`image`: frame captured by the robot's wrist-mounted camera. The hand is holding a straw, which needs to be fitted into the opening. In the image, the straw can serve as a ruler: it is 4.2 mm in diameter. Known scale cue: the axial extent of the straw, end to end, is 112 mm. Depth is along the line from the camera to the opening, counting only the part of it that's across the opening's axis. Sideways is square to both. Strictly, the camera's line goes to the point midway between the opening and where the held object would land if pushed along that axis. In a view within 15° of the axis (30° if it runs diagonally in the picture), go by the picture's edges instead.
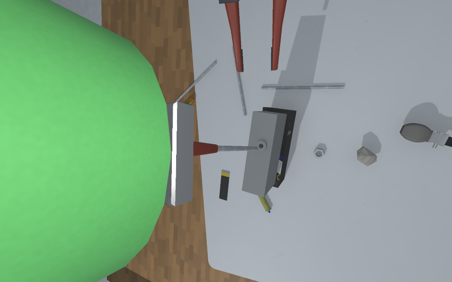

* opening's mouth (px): (261, 146)
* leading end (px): (256, 148)
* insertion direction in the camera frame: [0.43, -0.13, 0.89]
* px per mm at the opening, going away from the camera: 0.8
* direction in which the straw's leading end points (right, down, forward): [0.47, 0.03, 0.88]
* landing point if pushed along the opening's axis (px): (264, 144)
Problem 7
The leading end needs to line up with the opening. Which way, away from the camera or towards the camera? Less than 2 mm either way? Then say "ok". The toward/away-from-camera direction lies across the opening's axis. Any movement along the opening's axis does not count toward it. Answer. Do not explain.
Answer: away
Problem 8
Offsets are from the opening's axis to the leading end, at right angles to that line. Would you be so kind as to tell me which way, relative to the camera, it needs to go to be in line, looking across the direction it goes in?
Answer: Away from the camera
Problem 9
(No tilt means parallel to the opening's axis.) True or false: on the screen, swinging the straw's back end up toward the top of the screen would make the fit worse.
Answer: True
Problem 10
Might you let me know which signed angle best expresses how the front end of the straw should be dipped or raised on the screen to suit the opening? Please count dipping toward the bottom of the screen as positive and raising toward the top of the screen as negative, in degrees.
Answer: -8.8°
